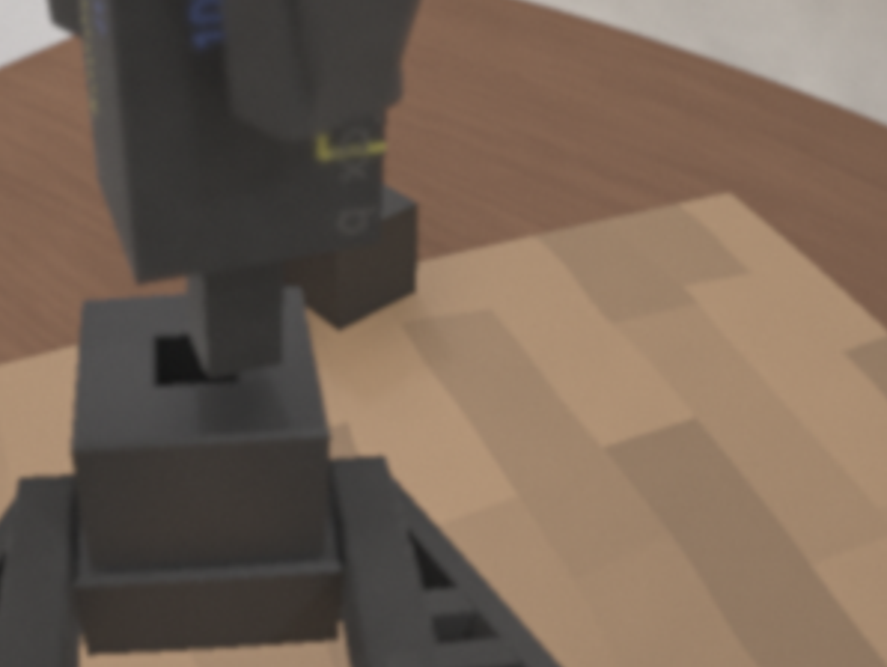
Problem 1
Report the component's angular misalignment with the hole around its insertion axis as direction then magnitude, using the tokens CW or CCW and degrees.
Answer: CCW 12

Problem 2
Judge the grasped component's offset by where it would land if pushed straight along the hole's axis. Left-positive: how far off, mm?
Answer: -3.1 mm

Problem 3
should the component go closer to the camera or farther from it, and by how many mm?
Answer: farther from the camera, 1.9 mm

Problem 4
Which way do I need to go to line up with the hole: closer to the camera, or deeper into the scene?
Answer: Deeper into the scene.

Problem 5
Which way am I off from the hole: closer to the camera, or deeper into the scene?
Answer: Closer to the camera.
